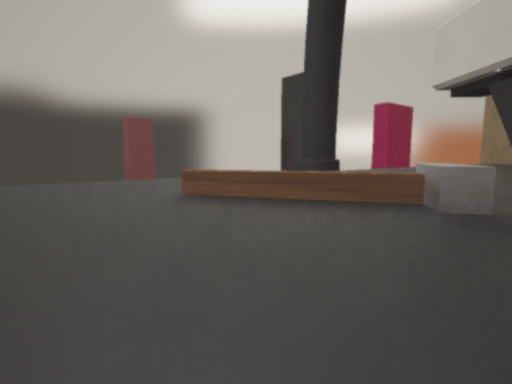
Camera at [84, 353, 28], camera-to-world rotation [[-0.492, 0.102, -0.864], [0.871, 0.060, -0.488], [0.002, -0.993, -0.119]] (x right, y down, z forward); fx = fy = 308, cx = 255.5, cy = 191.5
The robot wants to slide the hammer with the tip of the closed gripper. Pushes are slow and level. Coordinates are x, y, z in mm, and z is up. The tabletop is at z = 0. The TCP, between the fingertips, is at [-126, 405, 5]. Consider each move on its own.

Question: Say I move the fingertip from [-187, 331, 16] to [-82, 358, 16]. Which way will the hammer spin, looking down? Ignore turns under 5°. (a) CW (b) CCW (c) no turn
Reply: b

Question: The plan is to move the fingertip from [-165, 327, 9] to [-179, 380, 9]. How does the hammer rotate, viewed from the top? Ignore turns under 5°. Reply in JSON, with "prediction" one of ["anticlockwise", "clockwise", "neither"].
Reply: {"prediction": "clockwise"}

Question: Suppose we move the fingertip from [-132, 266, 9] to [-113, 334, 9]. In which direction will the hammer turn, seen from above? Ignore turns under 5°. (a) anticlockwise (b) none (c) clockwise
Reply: a

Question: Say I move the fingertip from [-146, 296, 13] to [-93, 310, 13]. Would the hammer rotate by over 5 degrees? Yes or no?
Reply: Yes

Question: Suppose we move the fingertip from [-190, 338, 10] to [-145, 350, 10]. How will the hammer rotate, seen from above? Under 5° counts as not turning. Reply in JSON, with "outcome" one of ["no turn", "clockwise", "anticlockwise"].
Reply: {"outcome": "clockwise"}

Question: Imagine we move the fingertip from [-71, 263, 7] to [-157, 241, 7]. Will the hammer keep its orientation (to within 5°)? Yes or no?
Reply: No

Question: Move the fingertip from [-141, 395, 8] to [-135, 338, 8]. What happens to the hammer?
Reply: It slides, and turns counterclockwise by about 25° (seen from above).

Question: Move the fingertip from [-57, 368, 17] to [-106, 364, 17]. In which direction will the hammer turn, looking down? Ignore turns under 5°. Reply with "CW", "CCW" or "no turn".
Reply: CCW

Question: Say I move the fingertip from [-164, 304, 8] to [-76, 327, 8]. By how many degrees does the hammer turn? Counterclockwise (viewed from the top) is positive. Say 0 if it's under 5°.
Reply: 59
